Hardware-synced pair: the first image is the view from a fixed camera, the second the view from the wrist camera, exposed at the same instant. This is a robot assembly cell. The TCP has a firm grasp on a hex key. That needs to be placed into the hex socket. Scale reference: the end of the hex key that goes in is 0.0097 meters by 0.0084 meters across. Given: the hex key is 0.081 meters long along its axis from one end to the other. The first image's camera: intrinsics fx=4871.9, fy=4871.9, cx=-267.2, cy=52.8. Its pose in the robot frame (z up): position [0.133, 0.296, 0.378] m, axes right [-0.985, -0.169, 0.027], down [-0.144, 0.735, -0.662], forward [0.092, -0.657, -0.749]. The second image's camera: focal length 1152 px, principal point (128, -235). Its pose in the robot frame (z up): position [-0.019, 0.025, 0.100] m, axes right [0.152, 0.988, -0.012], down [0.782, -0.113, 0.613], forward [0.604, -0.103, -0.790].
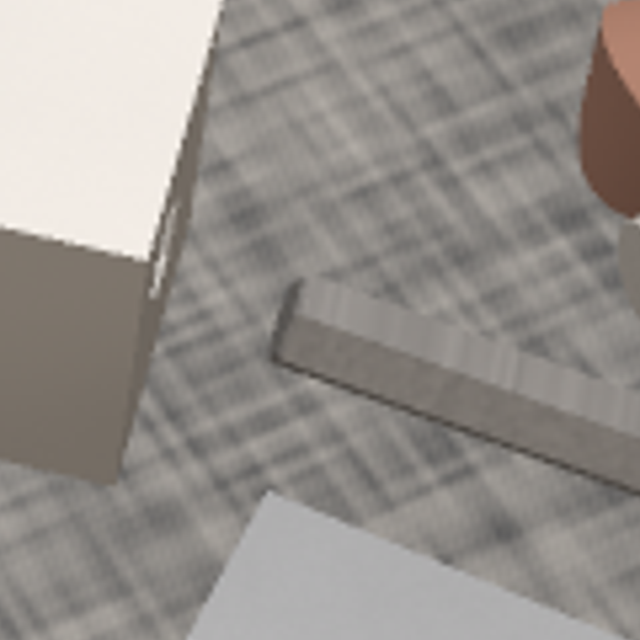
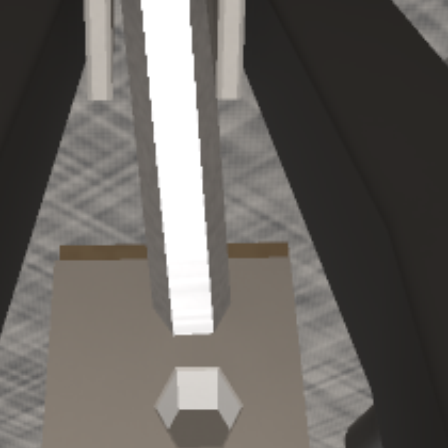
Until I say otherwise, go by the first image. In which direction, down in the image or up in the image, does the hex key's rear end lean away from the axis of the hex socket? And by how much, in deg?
down, 7°
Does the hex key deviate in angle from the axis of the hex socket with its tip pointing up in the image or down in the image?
up
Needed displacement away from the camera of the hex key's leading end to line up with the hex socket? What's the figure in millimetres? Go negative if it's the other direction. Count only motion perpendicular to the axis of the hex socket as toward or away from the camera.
-5.3
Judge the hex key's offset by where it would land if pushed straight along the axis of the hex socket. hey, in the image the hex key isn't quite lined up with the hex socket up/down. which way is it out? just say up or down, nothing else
down
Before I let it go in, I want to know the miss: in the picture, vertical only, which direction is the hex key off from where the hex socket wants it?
Down
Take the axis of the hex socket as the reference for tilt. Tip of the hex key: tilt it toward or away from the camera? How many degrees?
Away, 12°
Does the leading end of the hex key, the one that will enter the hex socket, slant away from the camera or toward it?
toward
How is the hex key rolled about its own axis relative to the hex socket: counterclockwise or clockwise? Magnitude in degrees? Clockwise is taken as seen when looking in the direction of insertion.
counterclockwise, 2°
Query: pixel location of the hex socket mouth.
(165, 246)
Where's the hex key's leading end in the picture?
(285, 316)
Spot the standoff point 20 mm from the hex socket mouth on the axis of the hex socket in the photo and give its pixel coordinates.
(380, 295)
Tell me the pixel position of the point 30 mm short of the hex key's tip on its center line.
(588, 427)
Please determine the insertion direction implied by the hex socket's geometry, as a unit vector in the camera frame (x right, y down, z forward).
[-0.96, -0.22, 0.16]
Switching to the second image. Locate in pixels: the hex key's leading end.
(192, 308)
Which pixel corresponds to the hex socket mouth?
(198, 406)
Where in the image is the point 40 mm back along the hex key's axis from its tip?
(169, 47)
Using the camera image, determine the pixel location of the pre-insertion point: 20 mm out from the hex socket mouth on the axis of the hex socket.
(196, 329)
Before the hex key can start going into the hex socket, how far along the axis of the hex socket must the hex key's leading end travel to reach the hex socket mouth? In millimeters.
11.8 mm
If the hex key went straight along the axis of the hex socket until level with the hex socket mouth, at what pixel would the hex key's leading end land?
(193, 353)
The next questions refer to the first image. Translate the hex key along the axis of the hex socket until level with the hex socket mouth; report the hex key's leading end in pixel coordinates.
(160, 287)
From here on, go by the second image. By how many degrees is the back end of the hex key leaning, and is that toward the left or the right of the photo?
2°, toward the left.
